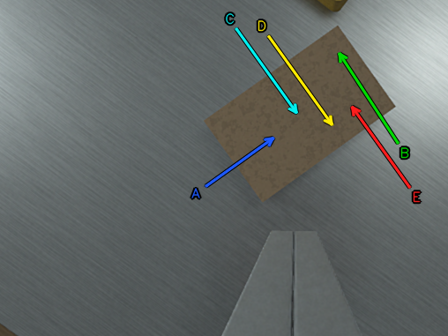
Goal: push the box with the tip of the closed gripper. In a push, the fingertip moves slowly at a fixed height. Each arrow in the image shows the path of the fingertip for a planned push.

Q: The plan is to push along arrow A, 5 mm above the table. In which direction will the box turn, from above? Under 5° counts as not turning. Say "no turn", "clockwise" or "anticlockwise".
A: no turn
